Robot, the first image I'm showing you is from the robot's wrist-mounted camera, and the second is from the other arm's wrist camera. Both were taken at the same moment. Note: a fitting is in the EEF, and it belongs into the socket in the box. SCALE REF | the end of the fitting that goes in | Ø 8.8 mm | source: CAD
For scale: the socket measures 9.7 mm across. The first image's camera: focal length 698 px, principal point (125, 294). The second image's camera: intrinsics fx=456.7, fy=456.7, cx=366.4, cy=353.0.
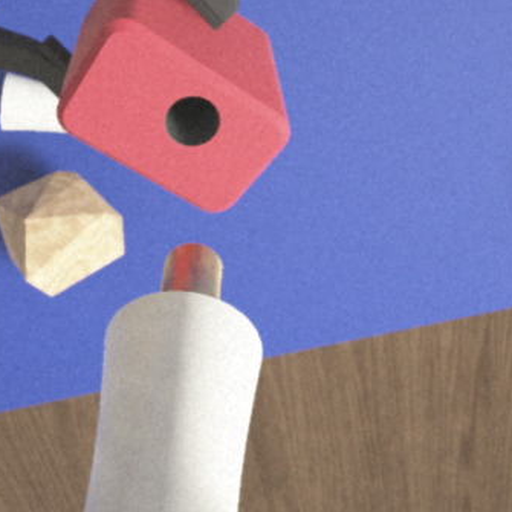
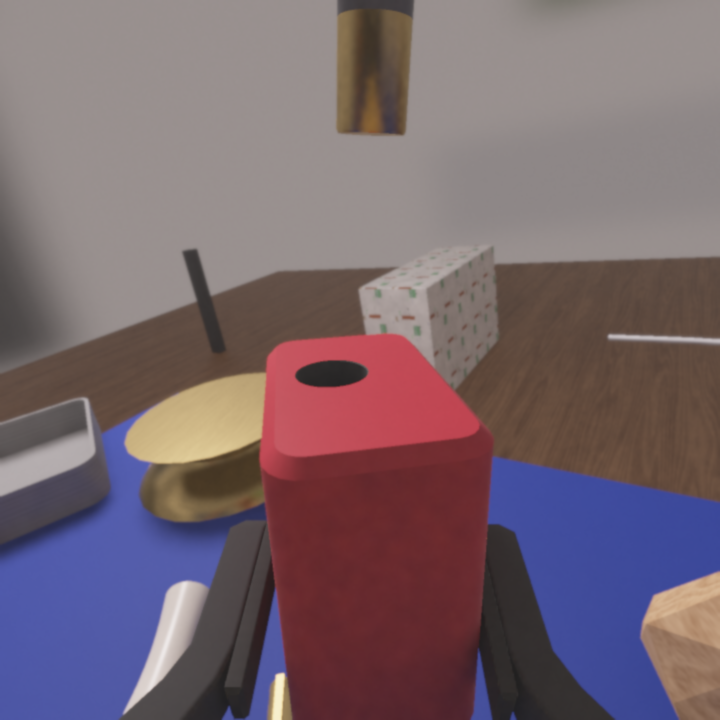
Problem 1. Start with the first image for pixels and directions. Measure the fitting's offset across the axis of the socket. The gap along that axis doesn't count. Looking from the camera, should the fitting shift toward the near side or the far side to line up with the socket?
Near side
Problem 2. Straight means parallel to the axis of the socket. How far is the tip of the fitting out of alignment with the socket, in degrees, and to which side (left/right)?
5 degrees, right
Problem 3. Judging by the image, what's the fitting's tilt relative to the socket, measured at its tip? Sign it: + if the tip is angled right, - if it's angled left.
5°
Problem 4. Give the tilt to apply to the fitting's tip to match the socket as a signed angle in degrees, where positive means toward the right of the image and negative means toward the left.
-5°
